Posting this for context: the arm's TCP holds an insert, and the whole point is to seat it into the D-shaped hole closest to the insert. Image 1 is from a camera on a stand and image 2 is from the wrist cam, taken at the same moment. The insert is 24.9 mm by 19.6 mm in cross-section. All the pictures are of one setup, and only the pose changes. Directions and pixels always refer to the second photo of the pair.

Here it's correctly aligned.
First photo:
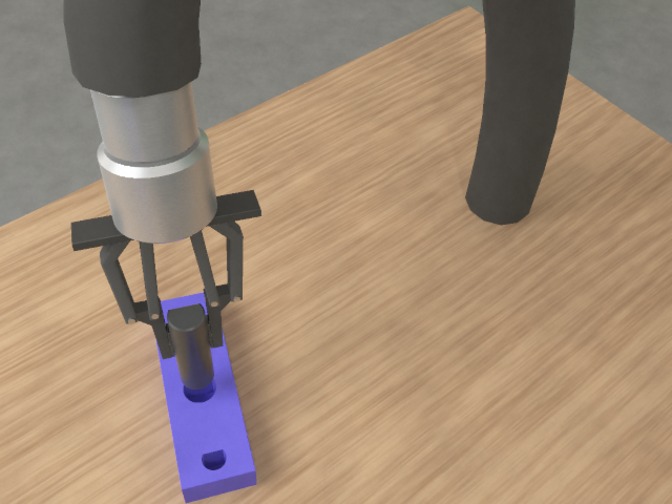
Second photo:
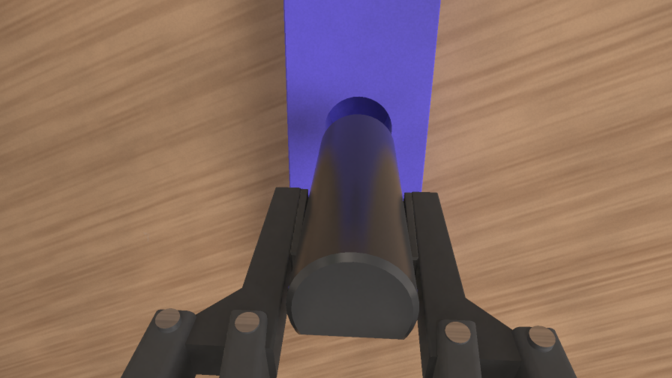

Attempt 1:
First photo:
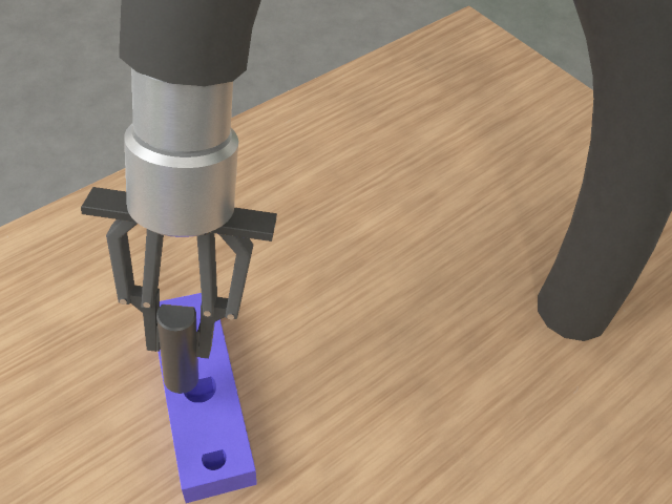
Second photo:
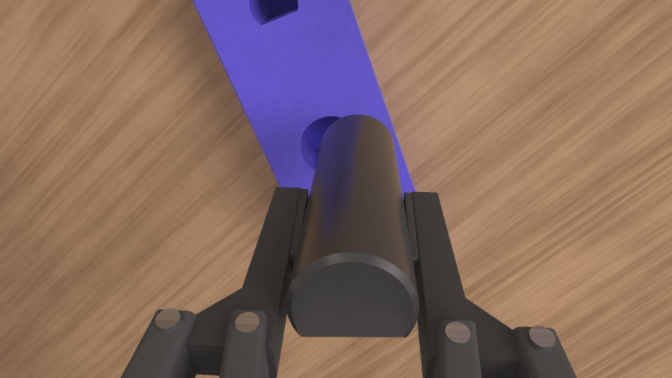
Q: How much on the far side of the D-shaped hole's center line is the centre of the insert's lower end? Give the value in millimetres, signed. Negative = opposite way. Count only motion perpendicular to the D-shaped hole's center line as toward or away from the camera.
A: -9
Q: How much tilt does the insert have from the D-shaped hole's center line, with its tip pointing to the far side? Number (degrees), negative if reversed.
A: -2
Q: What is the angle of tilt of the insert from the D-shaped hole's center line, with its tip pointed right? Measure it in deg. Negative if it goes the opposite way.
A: 4
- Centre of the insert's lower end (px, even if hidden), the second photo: (357, 148)
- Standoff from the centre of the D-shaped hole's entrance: 31 mm

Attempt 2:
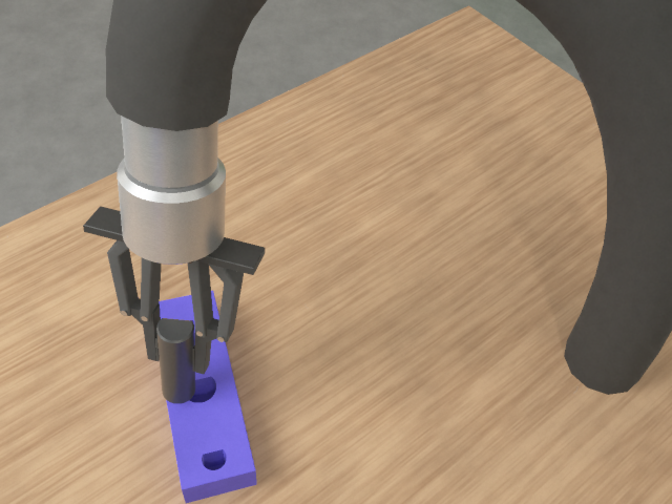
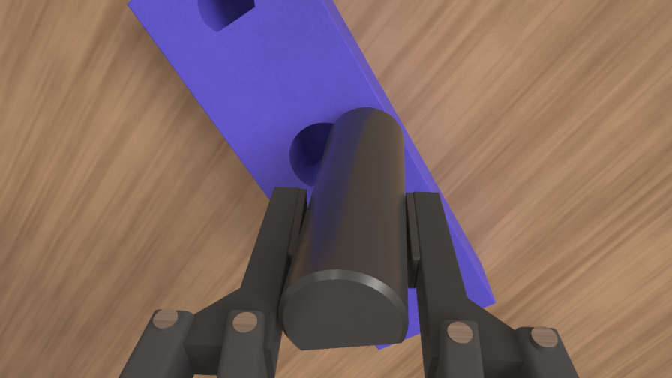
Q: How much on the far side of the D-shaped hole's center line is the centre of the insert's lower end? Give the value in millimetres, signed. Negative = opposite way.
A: -8
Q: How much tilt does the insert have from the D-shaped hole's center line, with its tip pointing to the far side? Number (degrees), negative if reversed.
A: -5
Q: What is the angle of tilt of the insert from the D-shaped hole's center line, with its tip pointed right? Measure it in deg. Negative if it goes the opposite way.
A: 3
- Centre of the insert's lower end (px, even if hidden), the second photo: (366, 141)
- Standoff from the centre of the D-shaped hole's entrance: 2 mm

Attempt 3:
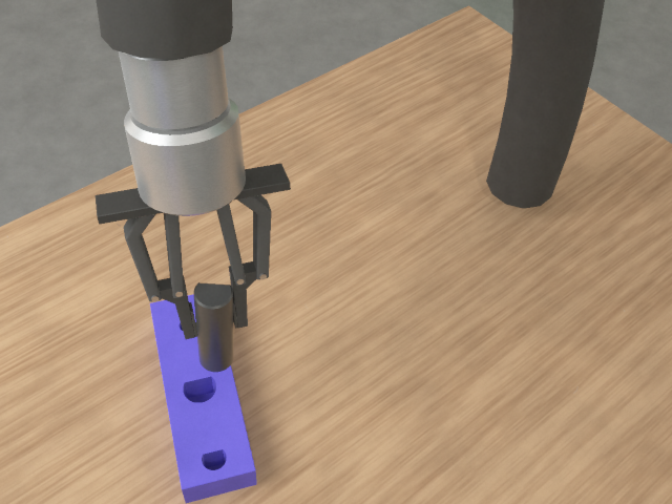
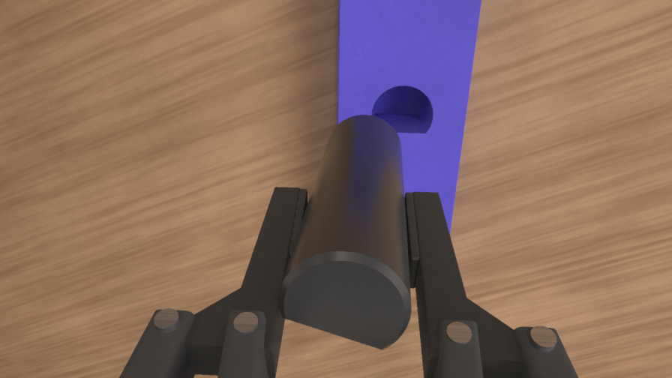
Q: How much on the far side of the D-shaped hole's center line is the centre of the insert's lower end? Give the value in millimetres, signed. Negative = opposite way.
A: -3
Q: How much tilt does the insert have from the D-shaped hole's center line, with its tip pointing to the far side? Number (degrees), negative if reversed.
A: 1
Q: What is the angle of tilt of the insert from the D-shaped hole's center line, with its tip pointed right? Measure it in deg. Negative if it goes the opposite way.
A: 3
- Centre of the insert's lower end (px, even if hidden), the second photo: (364, 149)
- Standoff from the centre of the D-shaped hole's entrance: 40 mm

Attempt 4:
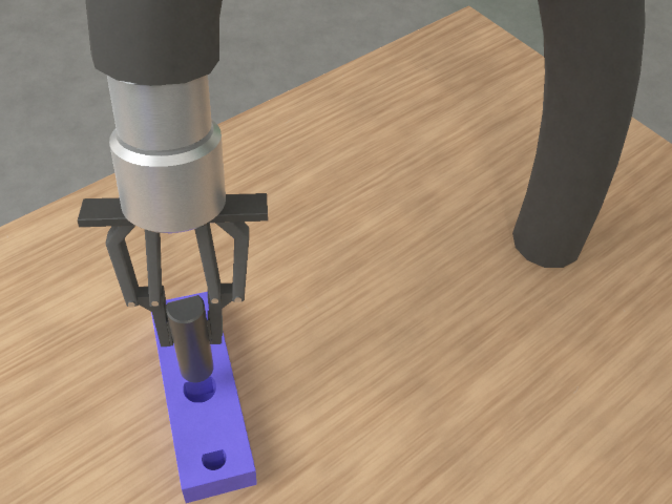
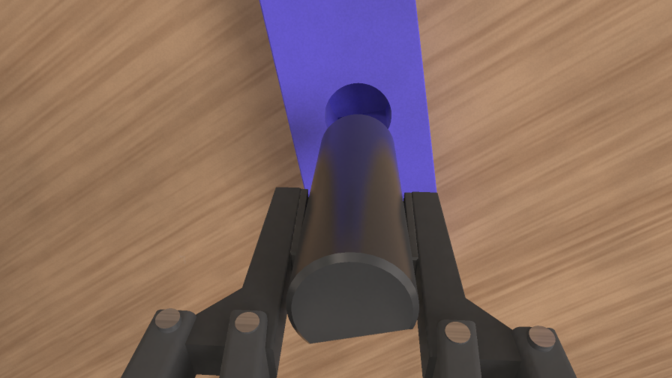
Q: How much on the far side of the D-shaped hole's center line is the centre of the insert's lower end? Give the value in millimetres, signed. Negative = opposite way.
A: 4
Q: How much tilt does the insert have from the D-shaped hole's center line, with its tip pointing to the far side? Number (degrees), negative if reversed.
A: 0
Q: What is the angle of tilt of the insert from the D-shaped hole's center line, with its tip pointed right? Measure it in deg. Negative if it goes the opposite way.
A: 0
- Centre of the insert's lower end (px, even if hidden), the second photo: (357, 148)
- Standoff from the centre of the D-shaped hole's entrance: 23 mm
